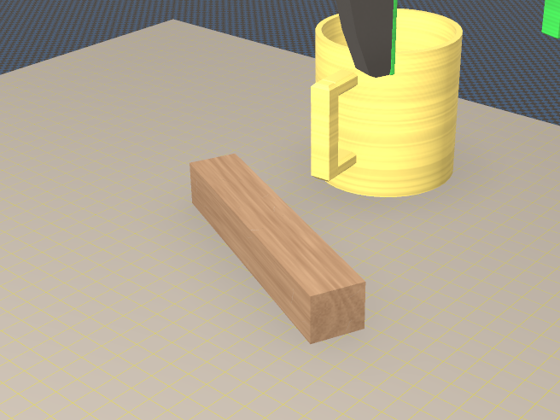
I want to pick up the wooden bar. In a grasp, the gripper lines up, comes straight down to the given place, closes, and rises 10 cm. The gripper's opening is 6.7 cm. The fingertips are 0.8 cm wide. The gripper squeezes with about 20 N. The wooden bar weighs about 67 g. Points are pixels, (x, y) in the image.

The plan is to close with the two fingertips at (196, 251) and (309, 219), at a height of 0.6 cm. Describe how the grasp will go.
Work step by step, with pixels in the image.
Way in: clear.
The fingers overlap it by 2.0 cm from their tips.
Width at the pads: 2.7 cm
Once gripped, the pads press on it head-on.
Weight: about 67 g
Center of mass: (268, 237), 1.7 cm horizontally from the middle of where it's gripped
The pads can hold that.
Answer: It's held firmly, and lifts cleanly.
